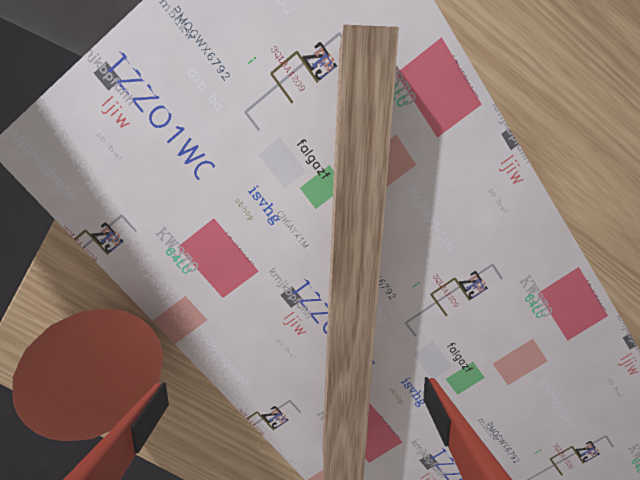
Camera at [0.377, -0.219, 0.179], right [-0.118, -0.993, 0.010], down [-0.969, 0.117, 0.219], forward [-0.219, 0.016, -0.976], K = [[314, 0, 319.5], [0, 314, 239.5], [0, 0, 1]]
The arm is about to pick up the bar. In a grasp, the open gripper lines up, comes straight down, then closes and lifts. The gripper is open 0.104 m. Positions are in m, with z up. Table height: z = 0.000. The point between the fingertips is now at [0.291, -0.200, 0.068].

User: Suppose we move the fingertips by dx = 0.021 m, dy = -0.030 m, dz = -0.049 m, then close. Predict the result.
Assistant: It's held firmly, and lifts cleanly.
